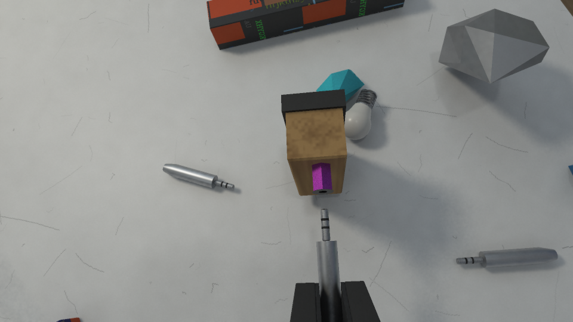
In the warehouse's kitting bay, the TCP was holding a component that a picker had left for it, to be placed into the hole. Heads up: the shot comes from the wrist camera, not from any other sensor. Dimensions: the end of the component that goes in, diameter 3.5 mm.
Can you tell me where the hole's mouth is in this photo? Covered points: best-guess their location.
x=322, y=191
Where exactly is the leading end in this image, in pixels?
x=324, y=209
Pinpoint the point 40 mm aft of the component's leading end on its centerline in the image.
x=330, y=305
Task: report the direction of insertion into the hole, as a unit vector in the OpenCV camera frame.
[-0.03, -0.94, 0.35]
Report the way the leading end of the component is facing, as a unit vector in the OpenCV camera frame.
[-0.04, -0.97, 0.26]
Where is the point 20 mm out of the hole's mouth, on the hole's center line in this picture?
x=326, y=236
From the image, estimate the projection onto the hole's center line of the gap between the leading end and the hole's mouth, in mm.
7.9 mm
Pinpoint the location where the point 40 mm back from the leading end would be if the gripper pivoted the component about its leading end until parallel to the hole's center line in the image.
x=331, y=306
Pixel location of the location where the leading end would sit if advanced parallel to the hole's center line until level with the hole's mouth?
x=322, y=191
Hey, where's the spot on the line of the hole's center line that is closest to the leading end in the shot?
x=324, y=209
